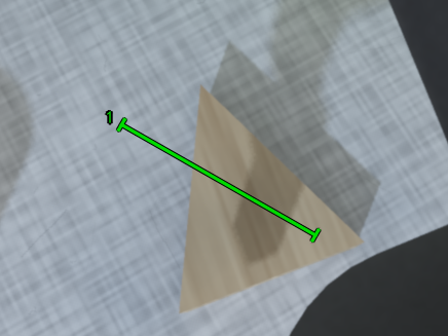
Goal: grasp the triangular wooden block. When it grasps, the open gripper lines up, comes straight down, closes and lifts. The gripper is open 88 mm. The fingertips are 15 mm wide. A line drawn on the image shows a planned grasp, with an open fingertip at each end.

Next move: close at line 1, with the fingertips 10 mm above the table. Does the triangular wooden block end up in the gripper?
No
